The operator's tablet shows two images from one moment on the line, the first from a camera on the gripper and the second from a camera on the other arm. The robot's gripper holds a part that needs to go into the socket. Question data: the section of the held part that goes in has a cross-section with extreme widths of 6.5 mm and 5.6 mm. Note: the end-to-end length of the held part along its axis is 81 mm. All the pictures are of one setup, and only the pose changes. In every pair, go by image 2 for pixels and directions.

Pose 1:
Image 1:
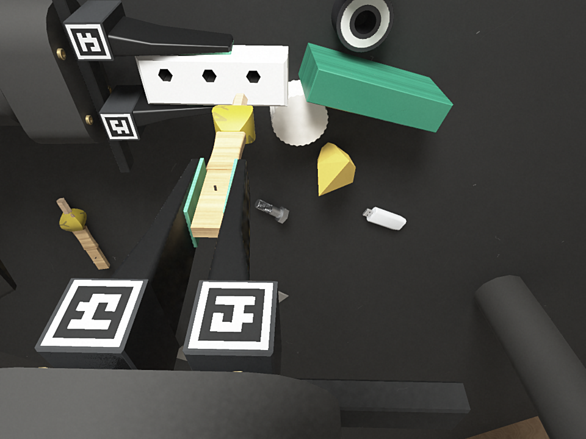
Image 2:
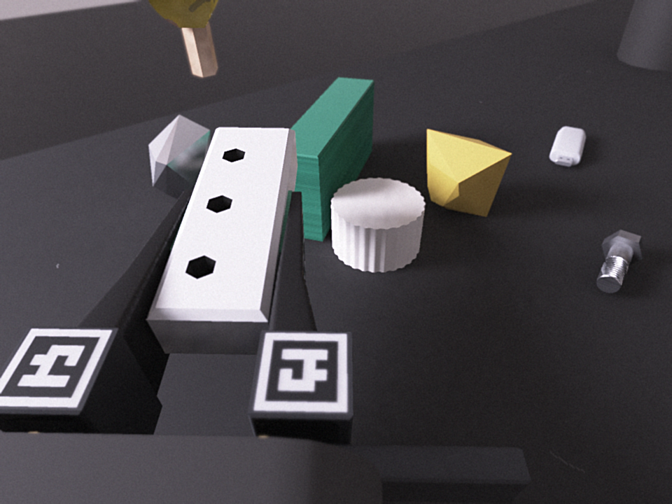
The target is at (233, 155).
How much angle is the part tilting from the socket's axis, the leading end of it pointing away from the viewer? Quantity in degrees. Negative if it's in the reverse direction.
0
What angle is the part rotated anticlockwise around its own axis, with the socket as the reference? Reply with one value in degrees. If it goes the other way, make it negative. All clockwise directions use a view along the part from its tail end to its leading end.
1
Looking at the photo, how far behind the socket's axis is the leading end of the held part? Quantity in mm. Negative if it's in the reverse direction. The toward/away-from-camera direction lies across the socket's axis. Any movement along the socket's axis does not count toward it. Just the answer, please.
-2.1
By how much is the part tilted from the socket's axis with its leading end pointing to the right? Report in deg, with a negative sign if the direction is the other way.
0
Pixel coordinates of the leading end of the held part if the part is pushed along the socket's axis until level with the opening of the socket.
(224, 160)
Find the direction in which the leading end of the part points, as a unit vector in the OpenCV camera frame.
[-0.01, 0.68, 0.74]

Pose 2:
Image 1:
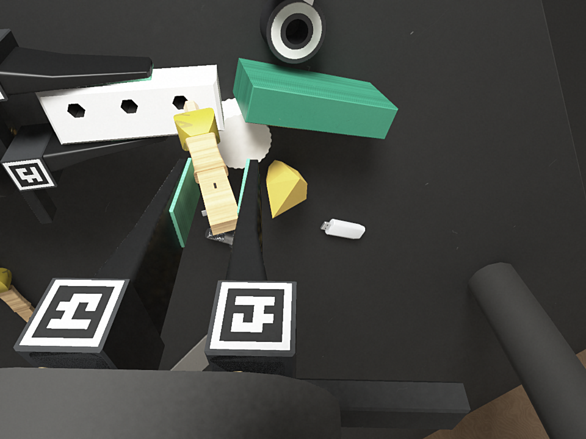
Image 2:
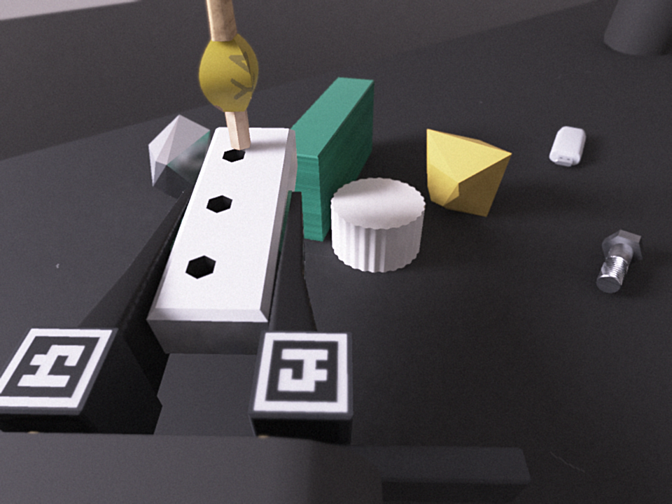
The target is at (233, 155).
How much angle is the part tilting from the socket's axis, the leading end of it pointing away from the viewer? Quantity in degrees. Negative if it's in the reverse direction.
-10
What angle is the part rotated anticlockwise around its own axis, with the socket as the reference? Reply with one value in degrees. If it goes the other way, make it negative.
3
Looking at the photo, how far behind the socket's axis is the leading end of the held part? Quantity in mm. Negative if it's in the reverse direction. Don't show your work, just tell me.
3.4
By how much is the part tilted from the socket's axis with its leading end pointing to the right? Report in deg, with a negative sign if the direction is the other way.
-2
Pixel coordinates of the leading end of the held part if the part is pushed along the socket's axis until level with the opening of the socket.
(241, 147)
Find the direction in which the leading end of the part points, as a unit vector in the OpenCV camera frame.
[0.01, 0.80, 0.61]

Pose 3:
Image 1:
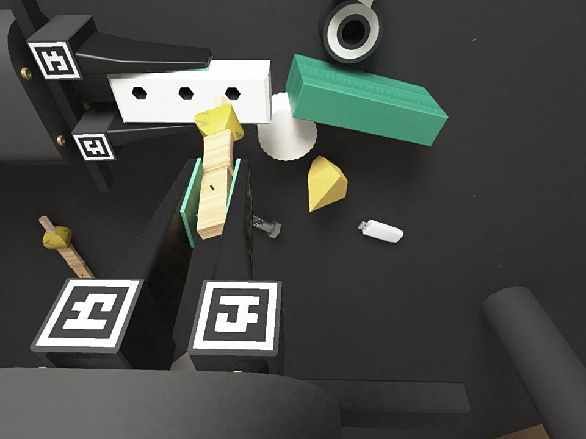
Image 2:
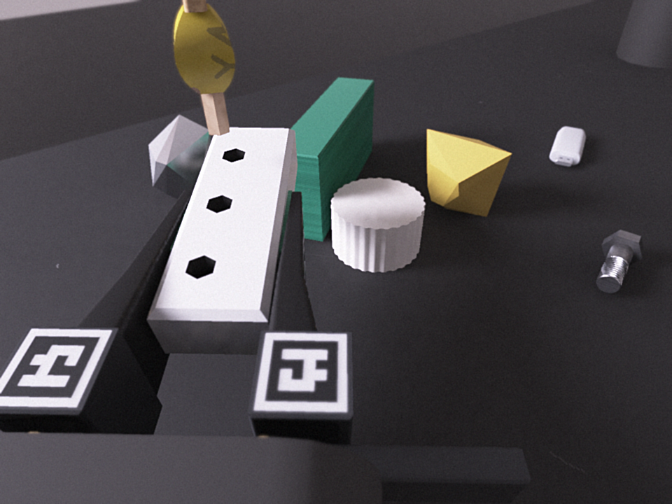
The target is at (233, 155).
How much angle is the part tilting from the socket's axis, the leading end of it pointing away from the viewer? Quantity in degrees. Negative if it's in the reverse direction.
-8
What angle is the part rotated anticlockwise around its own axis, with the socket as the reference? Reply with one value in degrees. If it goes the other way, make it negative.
16
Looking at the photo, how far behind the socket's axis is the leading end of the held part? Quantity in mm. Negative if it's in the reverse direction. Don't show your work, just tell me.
-3.0
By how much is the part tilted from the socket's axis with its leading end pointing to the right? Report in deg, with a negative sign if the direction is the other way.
-1
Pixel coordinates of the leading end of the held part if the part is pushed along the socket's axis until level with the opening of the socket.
(226, 162)
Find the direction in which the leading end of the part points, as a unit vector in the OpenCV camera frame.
[0.01, 0.77, 0.64]

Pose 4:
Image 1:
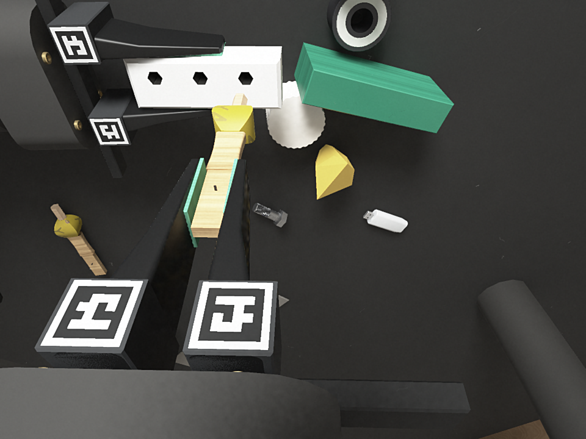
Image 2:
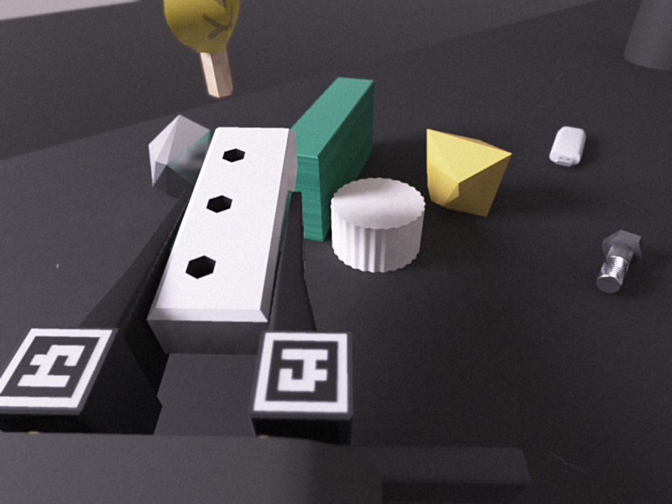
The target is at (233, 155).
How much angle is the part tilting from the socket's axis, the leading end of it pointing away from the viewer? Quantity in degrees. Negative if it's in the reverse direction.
0
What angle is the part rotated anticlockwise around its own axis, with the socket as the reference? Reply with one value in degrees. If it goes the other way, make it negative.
0
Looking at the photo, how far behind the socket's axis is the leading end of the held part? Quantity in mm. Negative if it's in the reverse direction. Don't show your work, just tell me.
0.0
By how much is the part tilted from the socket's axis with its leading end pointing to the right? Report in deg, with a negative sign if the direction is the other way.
0
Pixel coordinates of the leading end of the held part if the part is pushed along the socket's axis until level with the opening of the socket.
(233, 155)
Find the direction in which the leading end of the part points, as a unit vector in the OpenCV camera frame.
[-0.01, 0.68, 0.74]

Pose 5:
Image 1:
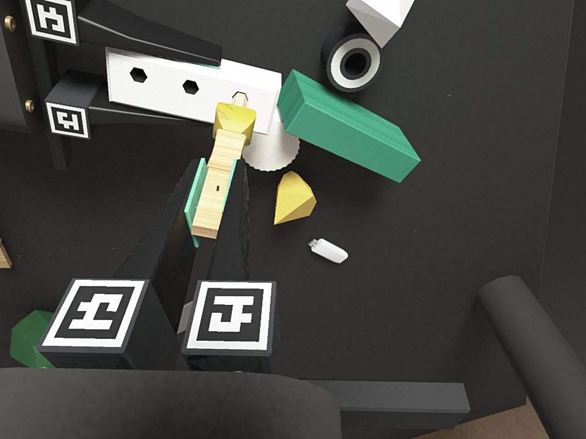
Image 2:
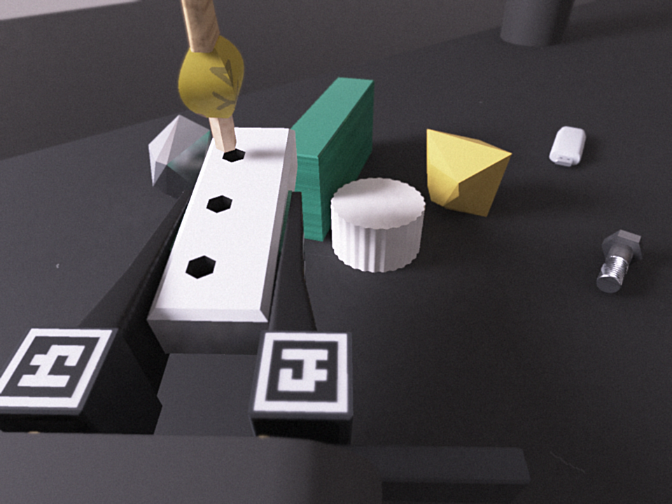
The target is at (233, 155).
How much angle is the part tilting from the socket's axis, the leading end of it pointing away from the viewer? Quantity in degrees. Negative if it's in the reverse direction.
3
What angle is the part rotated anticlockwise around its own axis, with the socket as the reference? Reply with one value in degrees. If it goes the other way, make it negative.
0
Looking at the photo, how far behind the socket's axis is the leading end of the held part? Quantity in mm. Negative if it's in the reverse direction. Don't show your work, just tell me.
0.6
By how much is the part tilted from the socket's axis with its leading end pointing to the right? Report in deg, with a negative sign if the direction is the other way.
0
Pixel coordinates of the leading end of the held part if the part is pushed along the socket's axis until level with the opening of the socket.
(228, 154)
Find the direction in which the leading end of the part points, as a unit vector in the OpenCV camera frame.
[-0.03, 0.64, 0.77]

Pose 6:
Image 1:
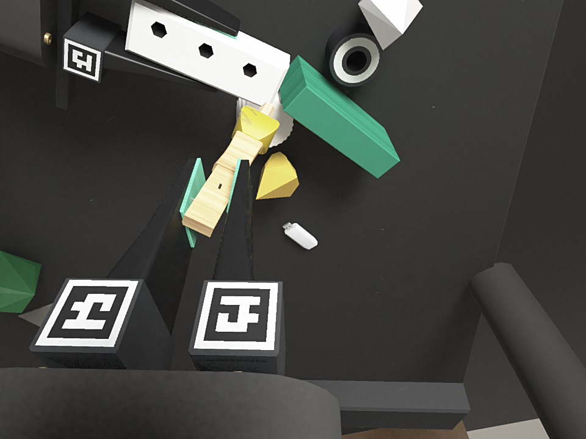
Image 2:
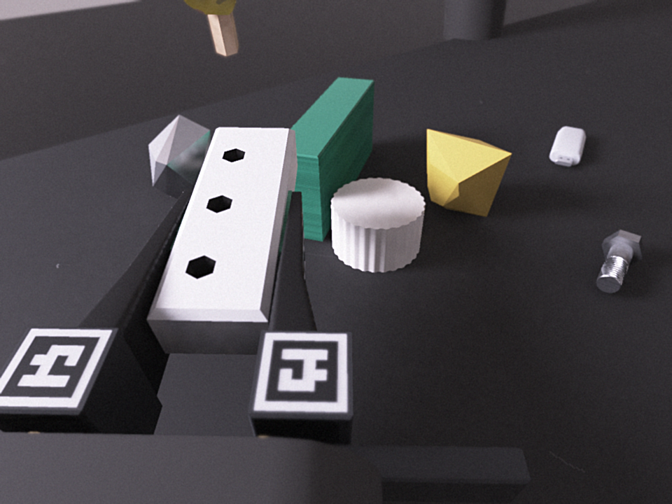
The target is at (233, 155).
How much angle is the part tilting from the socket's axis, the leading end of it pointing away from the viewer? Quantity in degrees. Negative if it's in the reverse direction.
11
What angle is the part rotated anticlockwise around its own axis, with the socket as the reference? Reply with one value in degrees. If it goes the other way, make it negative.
1
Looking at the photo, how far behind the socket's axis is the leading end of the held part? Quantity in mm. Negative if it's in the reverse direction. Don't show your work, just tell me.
11.3
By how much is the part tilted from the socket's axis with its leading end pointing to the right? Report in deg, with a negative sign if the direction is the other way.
2
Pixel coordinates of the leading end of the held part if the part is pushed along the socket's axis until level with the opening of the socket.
(242, 133)
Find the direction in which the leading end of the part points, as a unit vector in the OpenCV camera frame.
[-0.02, 0.52, 0.86]
